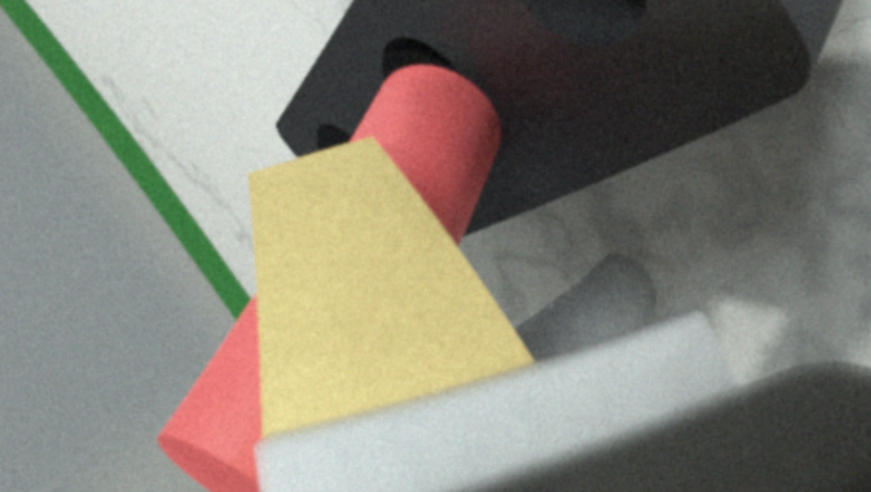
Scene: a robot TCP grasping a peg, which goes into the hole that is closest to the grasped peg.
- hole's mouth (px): (428, 94)
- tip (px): (438, 120)
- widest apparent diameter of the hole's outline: 130 px
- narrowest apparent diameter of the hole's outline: 70 px
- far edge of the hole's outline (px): (403, 115)
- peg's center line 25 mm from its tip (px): (387, 223)
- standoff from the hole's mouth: 4 mm
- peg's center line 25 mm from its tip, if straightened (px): (338, 201)
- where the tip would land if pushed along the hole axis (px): (454, 107)
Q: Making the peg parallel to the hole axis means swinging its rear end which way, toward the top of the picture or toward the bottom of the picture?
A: up
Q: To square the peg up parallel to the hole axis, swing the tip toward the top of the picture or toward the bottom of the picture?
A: down
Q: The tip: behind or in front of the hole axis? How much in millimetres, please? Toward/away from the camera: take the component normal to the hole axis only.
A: 4 mm in front
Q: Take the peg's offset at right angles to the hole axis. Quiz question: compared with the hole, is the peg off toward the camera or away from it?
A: Toward it
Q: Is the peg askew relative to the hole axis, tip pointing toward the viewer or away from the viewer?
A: away
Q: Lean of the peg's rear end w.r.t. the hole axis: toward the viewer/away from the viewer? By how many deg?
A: 14° toward
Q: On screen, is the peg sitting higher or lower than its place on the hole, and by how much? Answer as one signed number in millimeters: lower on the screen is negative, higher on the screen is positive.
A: -5 mm
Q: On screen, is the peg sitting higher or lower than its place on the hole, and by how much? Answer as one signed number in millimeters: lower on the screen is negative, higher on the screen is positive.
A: -5 mm
